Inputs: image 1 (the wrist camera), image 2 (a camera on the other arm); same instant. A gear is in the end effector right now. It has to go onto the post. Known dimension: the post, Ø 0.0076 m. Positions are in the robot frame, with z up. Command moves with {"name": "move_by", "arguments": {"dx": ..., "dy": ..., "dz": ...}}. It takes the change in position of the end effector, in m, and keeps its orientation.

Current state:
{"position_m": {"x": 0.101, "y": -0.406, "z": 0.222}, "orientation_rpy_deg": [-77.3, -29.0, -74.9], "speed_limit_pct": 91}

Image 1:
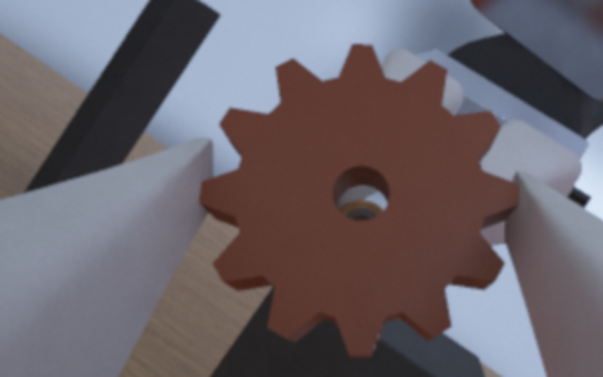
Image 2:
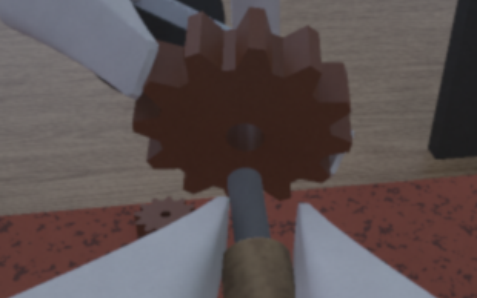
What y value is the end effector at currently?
-0.406
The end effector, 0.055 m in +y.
{"name": "move_by", "arguments": {"dx": 0.000, "dy": 0.055, "dz": 0.000}}
